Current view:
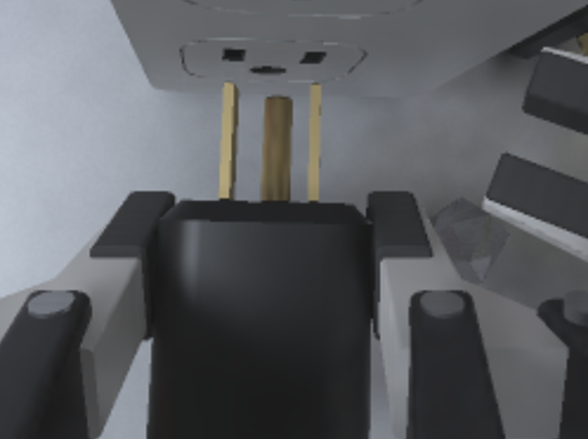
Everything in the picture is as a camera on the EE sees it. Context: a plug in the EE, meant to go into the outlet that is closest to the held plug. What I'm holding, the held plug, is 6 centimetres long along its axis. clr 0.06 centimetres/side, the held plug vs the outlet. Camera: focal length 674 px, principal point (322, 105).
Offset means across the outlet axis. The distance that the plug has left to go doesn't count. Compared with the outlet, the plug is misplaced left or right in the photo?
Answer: Right
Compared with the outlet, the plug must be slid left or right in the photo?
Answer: Left
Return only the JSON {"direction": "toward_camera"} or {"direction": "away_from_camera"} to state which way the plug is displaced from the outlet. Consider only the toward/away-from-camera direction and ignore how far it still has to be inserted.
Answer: {"direction": "toward_camera"}
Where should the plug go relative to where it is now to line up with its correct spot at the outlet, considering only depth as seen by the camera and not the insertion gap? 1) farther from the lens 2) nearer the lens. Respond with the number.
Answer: 1
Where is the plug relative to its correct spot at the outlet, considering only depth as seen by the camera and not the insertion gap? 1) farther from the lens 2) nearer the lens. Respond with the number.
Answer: 2
